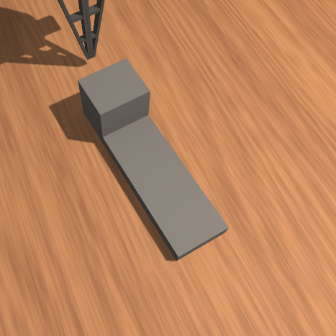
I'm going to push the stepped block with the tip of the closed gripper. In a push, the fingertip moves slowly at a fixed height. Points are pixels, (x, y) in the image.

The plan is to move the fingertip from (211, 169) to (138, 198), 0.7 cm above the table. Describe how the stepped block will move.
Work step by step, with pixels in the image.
In the image, it goes mostly left.
The center of mass is at (135, 138). Projected to the push's height, it's at (135, 143).
The push's line passes below the center of mass.
Pushing left, below the center of mass, turns it clockwise.
Answer: It slides, and turns clockwise by about 35° (seen from above).
